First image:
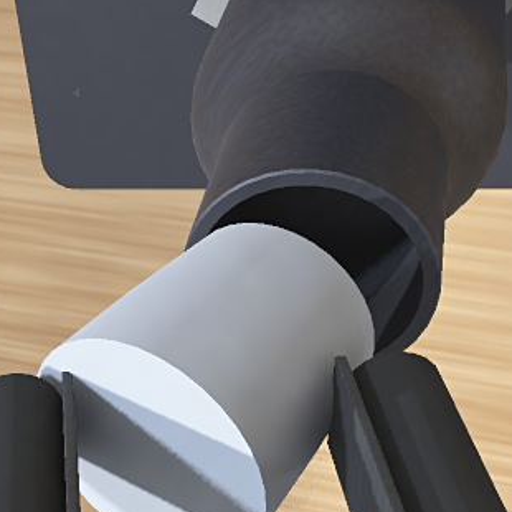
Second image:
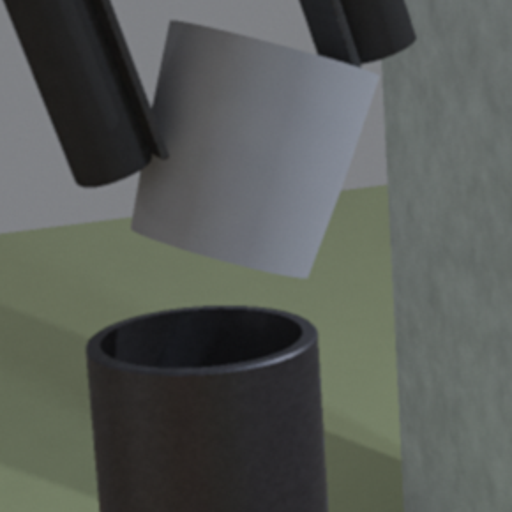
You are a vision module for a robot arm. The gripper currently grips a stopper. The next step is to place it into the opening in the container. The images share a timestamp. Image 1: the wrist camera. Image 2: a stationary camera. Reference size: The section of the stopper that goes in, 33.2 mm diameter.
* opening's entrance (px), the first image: [306, 281]
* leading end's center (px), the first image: [275, 314]
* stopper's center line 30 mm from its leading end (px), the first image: [161, 433]
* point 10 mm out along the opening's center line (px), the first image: [298, 317]
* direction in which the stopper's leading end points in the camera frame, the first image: [0.65, -0.53, 0.54]
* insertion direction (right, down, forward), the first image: [0.34, -0.58, 0.74]
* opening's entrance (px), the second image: [201, 336]
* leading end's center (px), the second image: [219, 252]
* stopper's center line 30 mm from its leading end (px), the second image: [267, 74]
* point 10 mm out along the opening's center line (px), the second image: [196, 278]
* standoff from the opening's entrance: 14.8 mm
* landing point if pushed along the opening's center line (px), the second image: [225, 339]
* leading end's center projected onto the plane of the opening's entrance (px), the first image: [288, 259]
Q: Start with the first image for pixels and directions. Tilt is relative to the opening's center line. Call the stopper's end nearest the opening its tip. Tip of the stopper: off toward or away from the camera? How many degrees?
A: Toward, 5.1°
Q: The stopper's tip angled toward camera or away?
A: toward
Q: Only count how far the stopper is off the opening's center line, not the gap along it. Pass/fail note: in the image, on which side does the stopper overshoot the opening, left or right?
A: Left
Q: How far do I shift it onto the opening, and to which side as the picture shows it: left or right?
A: 3.4 mm to the right
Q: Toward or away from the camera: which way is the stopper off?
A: Toward the camera
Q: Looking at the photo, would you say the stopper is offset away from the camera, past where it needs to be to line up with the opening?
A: No
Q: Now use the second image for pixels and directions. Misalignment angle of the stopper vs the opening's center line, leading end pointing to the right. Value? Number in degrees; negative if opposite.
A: -19.2
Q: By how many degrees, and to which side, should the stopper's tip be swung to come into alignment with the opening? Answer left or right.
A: 19.2 degrees, right
